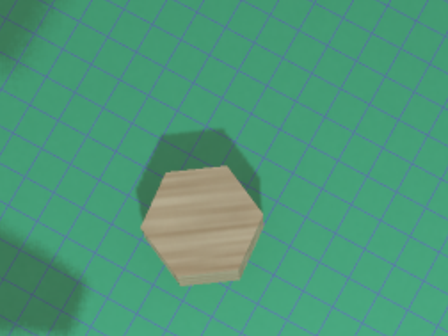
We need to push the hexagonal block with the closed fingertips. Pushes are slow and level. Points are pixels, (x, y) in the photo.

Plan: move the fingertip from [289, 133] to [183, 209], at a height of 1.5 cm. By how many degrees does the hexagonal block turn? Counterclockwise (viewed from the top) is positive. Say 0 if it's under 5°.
30
